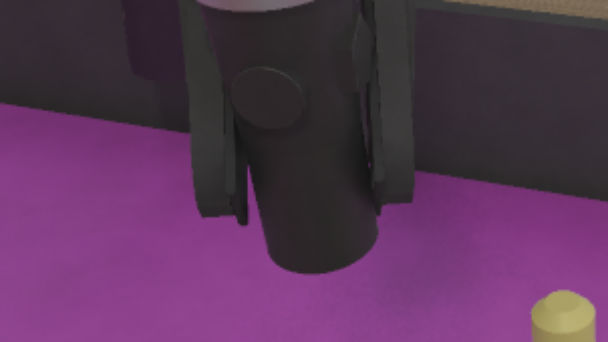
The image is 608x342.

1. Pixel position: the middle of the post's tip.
(562, 301)
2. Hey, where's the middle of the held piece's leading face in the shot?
(323, 239)
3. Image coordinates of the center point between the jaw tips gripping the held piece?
(308, 205)
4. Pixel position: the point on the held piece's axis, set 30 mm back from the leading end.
(280, 15)
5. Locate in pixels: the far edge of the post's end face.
(559, 290)
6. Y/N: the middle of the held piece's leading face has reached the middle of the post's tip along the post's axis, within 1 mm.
yes
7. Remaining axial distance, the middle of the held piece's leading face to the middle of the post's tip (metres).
0.001 m
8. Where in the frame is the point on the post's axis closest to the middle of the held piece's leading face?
(562, 294)
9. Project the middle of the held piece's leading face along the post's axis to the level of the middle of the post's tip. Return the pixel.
(324, 246)
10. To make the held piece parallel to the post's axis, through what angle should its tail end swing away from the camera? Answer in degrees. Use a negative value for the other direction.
6
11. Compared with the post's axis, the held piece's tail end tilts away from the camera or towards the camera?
towards
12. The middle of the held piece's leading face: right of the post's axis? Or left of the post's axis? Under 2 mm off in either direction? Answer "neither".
left
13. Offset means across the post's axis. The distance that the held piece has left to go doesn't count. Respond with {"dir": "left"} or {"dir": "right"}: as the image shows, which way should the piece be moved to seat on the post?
{"dir": "right"}
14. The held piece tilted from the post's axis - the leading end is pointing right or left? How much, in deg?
right, 1°
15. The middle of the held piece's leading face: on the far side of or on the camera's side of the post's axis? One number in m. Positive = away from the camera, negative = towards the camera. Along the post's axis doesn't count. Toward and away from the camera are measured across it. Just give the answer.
0.016
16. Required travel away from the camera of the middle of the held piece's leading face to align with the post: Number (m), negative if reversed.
-0.016
